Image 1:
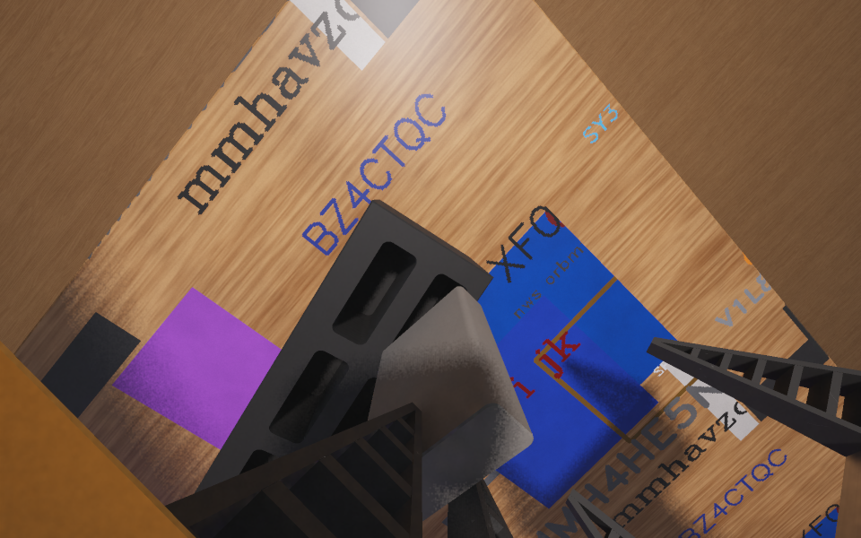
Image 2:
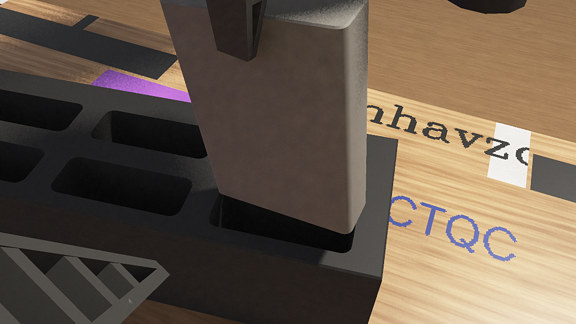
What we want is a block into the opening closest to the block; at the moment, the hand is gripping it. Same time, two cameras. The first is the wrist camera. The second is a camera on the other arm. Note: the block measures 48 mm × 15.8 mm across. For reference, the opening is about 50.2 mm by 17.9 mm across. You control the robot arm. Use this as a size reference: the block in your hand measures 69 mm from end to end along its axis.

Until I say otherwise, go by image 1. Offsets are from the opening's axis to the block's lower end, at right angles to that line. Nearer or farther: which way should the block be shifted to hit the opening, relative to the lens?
Farther
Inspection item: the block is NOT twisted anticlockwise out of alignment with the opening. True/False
True
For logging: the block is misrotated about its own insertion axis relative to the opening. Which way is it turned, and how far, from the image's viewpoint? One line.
clockwise 13 degrees
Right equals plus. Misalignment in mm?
1.5 mm
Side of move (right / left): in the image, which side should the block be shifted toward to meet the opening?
Left
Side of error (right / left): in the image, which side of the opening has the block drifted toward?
Right
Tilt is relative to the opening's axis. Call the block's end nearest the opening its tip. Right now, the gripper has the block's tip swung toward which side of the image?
Right
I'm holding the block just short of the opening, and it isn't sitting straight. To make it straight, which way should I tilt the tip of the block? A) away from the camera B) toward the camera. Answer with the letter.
A
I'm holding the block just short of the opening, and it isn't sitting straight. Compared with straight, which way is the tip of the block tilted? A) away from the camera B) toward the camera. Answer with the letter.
B
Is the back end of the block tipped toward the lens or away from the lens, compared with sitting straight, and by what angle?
Away from the lens, 5°
